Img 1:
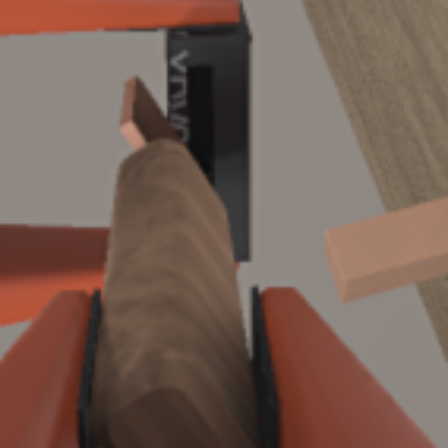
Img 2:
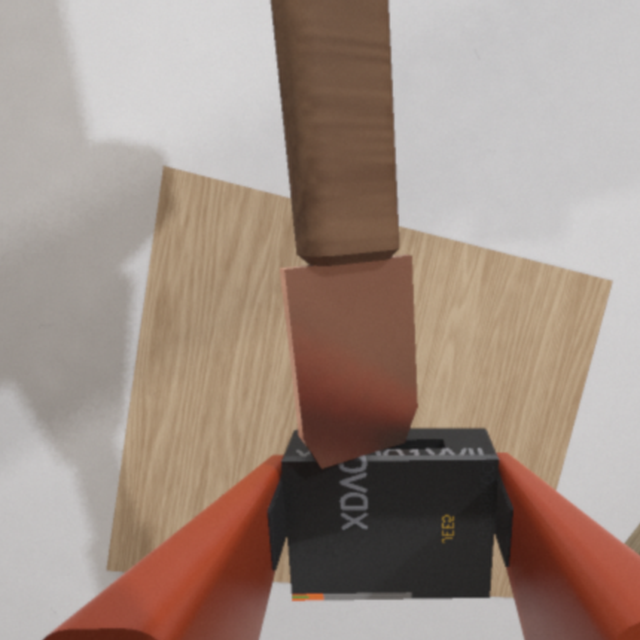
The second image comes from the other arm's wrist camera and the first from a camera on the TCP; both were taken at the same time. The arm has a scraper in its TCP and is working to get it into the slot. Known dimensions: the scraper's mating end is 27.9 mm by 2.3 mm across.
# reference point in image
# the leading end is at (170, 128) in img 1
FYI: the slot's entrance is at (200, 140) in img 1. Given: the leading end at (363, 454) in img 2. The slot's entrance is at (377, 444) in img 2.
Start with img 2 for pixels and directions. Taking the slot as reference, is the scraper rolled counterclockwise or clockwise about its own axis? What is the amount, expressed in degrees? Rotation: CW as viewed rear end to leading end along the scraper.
counterclockwise, 31.5°
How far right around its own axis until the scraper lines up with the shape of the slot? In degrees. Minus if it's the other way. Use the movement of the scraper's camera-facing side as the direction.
-31.5
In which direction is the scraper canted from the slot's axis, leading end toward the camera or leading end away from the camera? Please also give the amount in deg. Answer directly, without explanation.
toward, 0.4°
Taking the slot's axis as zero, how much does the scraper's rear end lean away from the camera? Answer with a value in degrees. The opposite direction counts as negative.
0.4
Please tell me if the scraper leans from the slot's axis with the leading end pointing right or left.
right
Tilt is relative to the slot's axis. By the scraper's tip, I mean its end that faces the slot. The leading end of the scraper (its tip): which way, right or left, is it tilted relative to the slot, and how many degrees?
Right, 2.5°
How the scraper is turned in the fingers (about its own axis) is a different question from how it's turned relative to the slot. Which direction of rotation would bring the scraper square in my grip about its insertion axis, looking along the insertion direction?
Clockwise
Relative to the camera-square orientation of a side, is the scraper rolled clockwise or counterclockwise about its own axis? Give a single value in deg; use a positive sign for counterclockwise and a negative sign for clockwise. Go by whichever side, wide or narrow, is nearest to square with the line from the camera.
27.2
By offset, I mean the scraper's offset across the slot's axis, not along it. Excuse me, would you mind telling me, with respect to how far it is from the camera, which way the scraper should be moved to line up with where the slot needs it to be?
Farther from the camera
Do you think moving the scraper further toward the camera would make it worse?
Yes
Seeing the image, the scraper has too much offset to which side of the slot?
The left
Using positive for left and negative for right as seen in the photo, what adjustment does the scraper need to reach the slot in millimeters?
-3.2 mm
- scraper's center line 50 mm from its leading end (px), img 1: (172, 210)
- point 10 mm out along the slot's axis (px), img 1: (202, 157)
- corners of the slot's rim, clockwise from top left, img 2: (312, 440), (443, 439), (445, 448), (308, 450)
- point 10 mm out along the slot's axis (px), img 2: (377, 404)
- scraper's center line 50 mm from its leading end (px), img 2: (346, 216)
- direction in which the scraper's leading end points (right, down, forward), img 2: [0.04, 0.95, 0.32]
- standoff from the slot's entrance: 0.5 mm
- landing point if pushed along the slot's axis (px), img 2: (363, 456)
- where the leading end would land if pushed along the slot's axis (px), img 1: (170, 127)
